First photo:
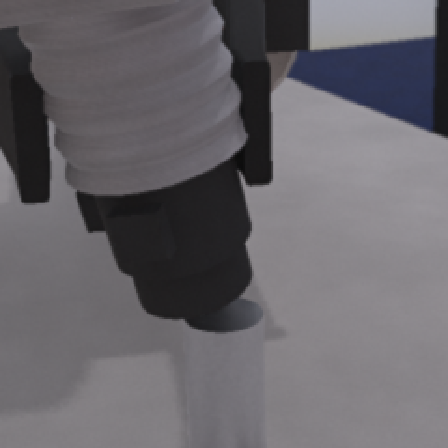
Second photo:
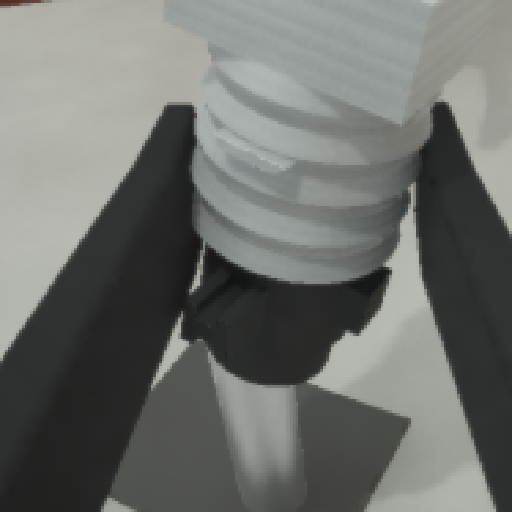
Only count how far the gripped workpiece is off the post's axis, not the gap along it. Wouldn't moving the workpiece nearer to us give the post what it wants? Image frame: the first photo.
Yes
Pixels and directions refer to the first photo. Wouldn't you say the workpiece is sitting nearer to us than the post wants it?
No
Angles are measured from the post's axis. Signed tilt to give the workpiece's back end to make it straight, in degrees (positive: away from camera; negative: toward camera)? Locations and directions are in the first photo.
+6.7°
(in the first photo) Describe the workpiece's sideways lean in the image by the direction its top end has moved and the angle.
Left, 11.8°
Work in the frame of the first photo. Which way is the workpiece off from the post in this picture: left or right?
left
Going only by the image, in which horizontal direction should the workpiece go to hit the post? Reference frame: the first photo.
Rightward
